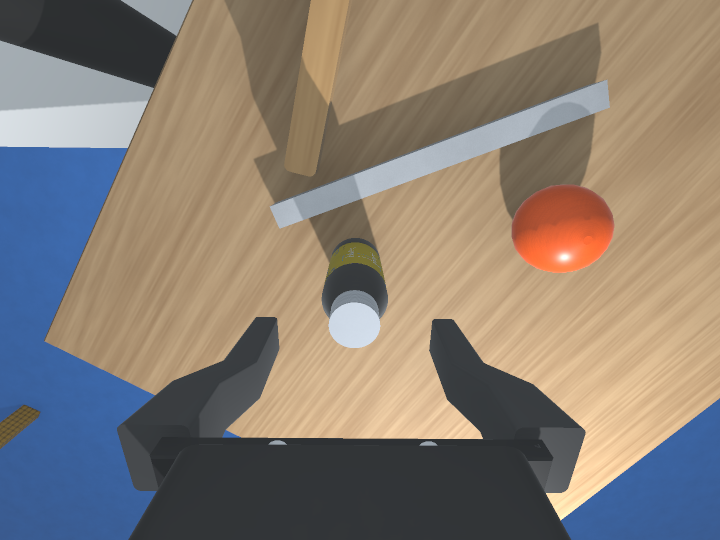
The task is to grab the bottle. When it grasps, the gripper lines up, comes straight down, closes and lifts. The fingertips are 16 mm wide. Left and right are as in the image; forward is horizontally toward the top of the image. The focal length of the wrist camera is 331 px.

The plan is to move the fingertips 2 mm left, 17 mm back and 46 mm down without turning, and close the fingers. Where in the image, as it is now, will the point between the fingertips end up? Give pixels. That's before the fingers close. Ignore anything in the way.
(351, 318)

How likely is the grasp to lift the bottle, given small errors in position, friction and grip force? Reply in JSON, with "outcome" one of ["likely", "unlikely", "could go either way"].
{"outcome": "likely"}

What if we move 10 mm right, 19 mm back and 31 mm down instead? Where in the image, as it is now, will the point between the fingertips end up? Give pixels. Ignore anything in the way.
(374, 336)

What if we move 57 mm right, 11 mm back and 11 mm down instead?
(478, 341)

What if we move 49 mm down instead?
(355, 289)

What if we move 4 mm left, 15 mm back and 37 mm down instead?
(347, 324)
